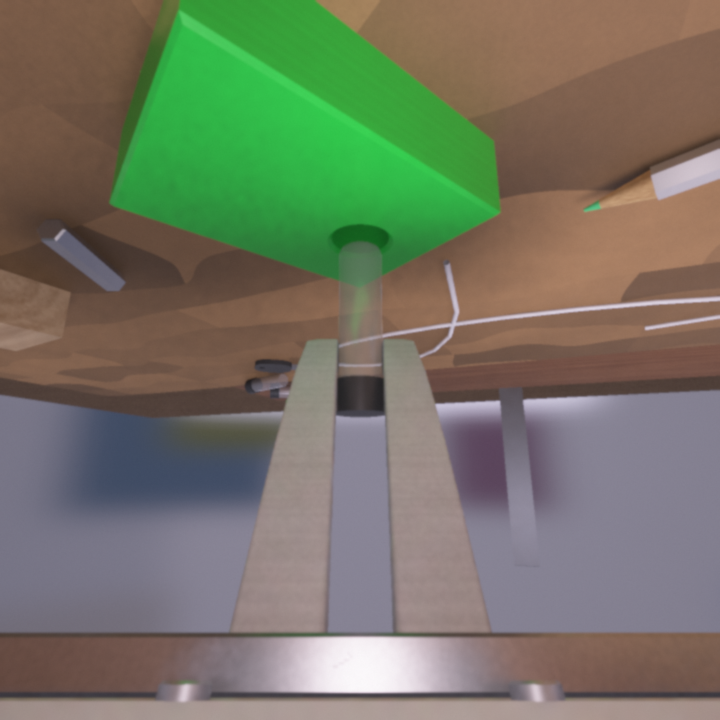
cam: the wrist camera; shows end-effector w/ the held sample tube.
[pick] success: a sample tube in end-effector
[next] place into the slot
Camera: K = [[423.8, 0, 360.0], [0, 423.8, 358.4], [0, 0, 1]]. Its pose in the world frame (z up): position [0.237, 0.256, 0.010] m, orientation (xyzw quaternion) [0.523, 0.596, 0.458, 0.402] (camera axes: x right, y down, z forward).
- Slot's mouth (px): (360, 242)
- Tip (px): (360, 251)
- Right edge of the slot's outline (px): (389, 242)
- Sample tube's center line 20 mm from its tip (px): (360, 334)
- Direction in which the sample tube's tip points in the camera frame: [0.00, -0.97, 0.26]
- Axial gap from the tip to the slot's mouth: 0.13 cm
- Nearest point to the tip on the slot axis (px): (360, 247)
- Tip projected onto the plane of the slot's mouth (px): (360, 246)
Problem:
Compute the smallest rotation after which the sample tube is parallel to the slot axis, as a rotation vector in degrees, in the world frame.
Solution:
[0, 0, 0]
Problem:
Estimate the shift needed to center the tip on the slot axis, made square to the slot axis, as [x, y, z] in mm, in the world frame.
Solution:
[-1.6, -0.3, 0.0]
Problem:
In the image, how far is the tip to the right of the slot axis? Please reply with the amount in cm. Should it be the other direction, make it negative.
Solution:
0.00
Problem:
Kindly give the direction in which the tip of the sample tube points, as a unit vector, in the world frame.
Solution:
[0.00, 0.00, -1.00]
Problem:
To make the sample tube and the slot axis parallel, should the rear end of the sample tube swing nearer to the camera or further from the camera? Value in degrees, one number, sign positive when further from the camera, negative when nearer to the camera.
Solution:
0
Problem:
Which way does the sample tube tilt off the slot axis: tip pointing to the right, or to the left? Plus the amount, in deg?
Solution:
0°
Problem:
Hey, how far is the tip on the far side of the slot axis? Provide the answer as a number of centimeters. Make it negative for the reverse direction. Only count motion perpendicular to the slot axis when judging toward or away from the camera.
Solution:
0.16
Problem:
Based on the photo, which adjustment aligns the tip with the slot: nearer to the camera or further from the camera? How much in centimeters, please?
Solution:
0.16 cm nearer
